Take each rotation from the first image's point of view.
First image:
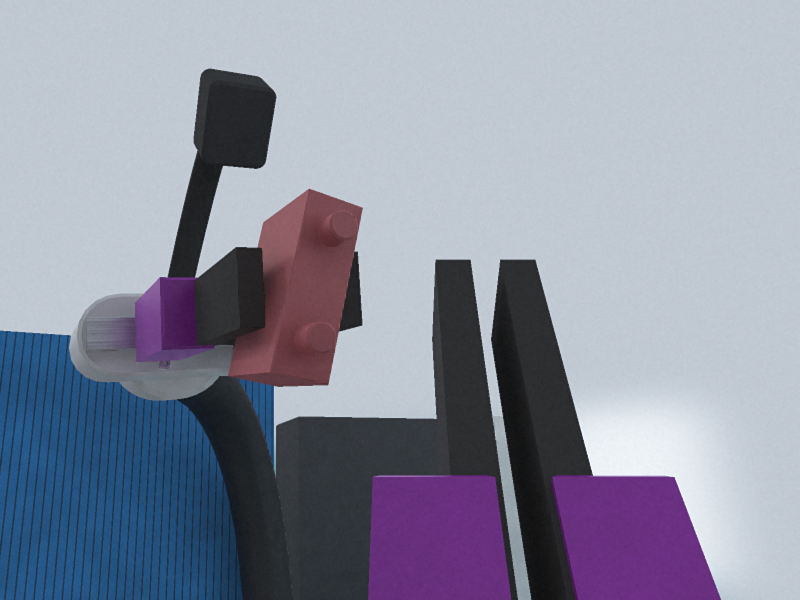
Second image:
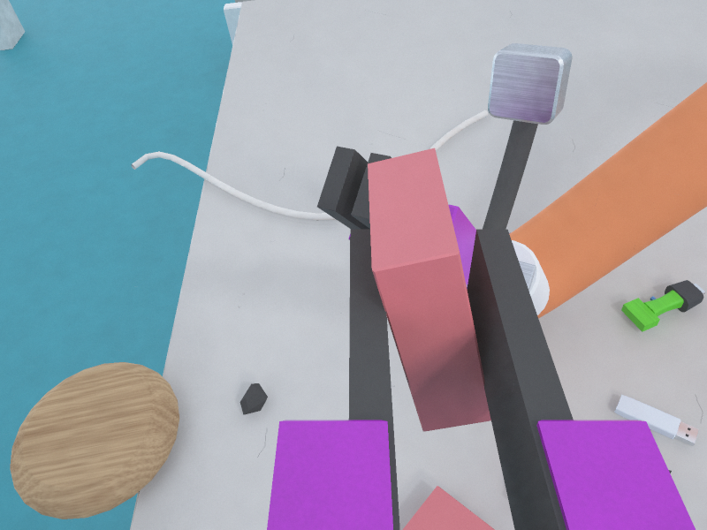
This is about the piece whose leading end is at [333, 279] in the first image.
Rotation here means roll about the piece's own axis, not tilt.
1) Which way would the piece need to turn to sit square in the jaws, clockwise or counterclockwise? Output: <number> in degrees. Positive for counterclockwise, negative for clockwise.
15
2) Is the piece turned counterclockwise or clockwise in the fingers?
Clockwise
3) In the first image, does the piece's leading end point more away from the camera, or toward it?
Toward
